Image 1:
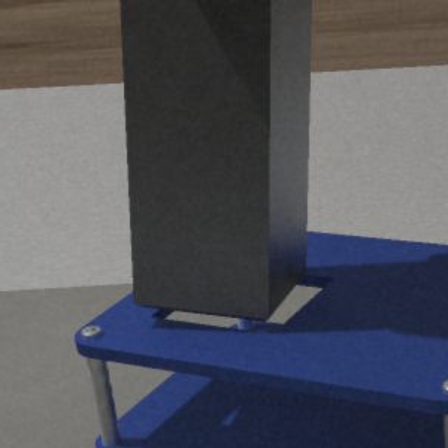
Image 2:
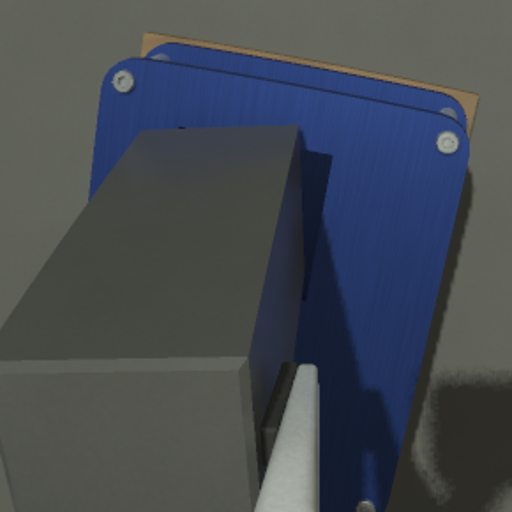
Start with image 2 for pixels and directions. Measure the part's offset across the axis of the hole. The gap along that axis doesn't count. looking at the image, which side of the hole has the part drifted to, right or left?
left
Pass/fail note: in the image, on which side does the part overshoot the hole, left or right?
Left
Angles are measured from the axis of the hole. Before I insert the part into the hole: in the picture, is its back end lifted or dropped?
Dropped
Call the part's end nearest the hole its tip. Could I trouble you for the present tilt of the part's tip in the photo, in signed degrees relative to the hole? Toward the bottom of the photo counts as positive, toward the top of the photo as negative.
-5°
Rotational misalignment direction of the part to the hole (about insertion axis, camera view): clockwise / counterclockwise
counterclockwise
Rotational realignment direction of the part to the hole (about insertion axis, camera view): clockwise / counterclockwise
clockwise
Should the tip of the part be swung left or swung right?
It should be swung right.
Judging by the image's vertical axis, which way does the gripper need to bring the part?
Down
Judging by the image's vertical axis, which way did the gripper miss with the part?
Up
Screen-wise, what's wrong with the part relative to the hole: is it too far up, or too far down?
It's too far up on the screen.
